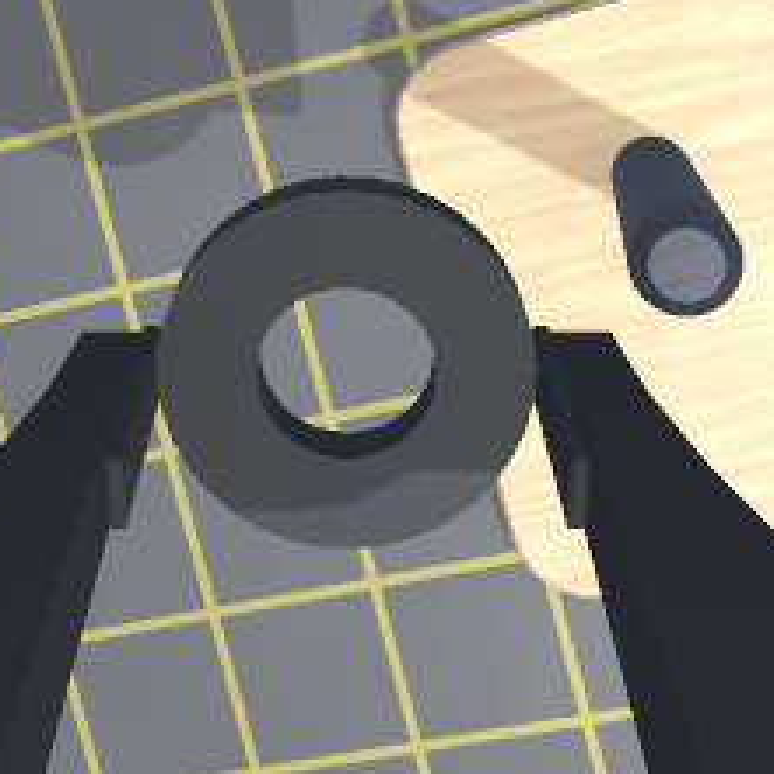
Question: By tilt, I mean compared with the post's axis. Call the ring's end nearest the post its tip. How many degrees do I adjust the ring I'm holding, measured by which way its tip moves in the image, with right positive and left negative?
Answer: 9°

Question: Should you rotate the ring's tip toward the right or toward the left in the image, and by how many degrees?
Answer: Toward the right, 9°

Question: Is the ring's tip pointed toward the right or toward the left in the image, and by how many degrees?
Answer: Toward the left, 9°

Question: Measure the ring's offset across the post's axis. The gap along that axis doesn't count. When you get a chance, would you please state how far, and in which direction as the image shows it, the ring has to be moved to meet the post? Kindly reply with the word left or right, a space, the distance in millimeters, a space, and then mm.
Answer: right 31.5 mm

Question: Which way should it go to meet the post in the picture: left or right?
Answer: Right

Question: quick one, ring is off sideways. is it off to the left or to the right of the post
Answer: to the left

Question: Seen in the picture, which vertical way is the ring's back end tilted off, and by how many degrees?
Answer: Down, 6°

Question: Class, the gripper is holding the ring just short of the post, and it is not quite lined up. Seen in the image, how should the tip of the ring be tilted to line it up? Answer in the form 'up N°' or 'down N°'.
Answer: down 6°

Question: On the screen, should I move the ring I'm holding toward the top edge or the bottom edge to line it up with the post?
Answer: top
